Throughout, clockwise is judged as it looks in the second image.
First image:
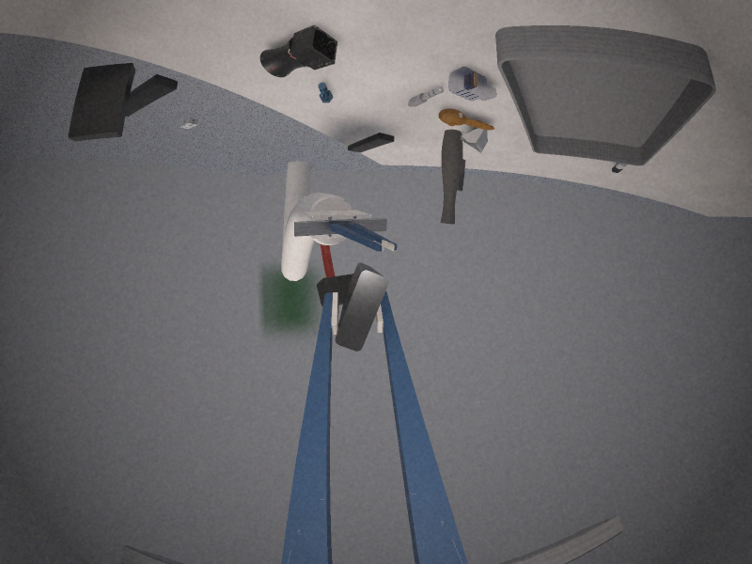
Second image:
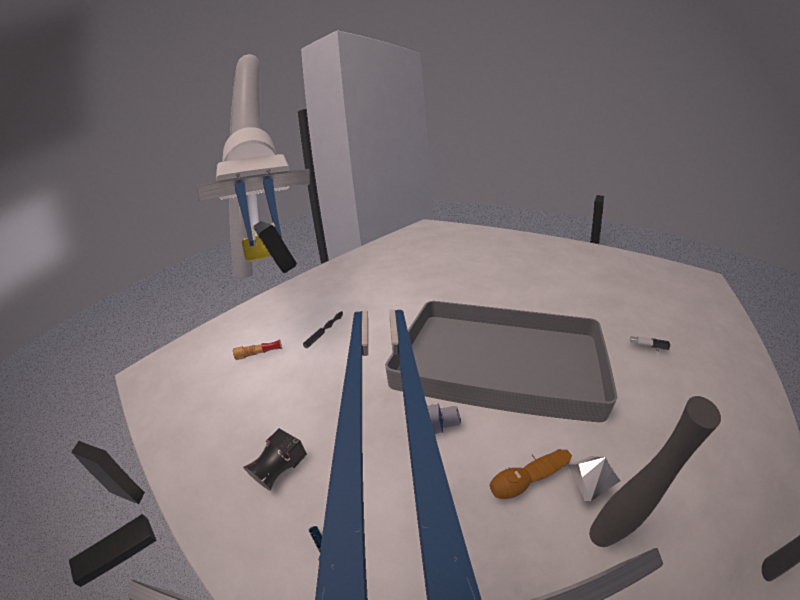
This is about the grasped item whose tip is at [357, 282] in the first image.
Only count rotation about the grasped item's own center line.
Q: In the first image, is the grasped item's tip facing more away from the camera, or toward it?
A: Away

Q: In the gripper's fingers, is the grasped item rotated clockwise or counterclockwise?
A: Counterclockwise

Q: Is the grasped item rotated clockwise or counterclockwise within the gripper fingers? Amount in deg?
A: 24° counterclockwise
